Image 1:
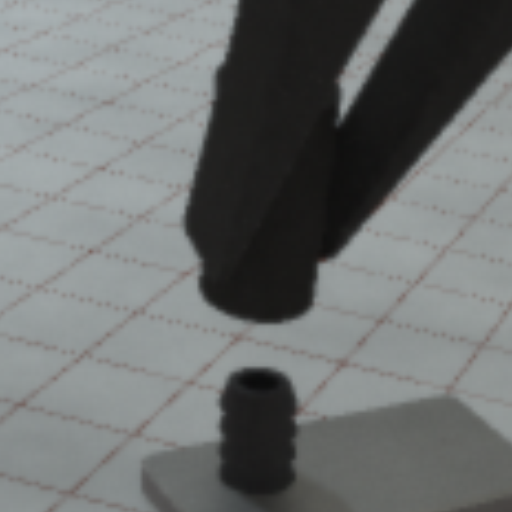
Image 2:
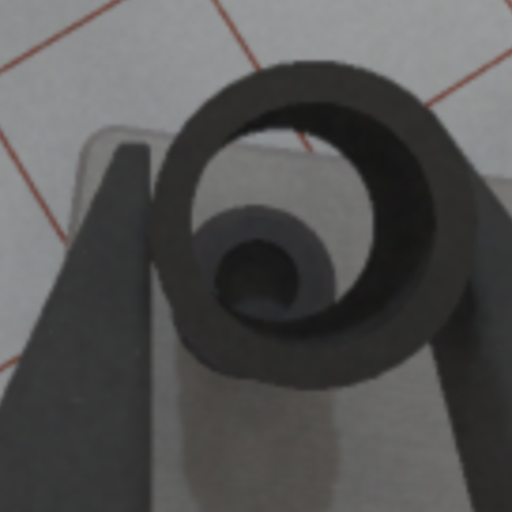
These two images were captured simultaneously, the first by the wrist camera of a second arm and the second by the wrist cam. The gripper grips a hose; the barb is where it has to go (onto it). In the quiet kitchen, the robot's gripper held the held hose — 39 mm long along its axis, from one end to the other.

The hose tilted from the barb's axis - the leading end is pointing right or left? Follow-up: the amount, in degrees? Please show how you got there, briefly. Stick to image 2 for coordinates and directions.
Leading end at [278, 225]
30 mm back along its center line: [304, 225]
If it were straight, that would be at [306, 167]
The difference has a component of 2.8 px left
At about 14.94 px/mm, that's 2.8 / 14.94 = 0.2 mm
Its top leans asin(0.2 / 30) = 0° that way
Answer: 0 degrees

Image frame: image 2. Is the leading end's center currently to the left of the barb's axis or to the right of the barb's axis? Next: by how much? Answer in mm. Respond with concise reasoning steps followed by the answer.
Leading end at [278, 225], barb at [257, 281]
Gap along the axis ≈ 16.3 mm
Pushed straight on, it lands at [267, 249]
Its miss has a component of 10.5 px right
Scale that way ≈ 11.31 px/mm
Offset = 10.5 / 11.31 = 0.9 mm
Answer: right, 0.9 mm

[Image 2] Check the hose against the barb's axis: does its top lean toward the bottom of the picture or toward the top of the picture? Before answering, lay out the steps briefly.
Leading end at [278, 225]
30 mm back along its center line: [304, 225]
If it were straight, that would be at [306, 167]
The difference has a component of 57.2 px toward the bottom of the picture
At about 14.91 px/mm, that's 57.2 / 14.91 = 3.8 mm
Its top leans asin(3.8 / 30) = 7° that way, so its leading end points toward the top of the picture
Answer: down

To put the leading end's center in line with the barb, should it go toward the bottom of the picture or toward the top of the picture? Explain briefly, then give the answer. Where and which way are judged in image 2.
Leading end at [278, 225], barb at [257, 281]
Gap along the axis ≈ 16.3 mm
Pushed straight on, it lands at [267, 249]
Its miss has a component of 32.2 px toward the top of the picture
Scale that way ≈ 11.3 px/mm
Offset = 32.2 / 11.3 = 2.8 mm
Answer: down

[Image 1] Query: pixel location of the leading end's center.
[256, 293]

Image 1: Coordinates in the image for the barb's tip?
[259, 381]

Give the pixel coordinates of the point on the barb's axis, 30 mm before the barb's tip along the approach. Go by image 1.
[263, 227]

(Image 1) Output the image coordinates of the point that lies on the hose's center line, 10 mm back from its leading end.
[262, 243]

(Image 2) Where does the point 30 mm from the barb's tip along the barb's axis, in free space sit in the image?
[278, 240]

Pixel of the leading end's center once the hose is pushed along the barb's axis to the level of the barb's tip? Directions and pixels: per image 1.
[254, 374]

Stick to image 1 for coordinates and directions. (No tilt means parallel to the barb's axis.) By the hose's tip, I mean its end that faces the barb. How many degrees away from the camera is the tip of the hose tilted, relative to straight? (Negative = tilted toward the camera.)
6°

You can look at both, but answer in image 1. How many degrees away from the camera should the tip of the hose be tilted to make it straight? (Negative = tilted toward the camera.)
-6°
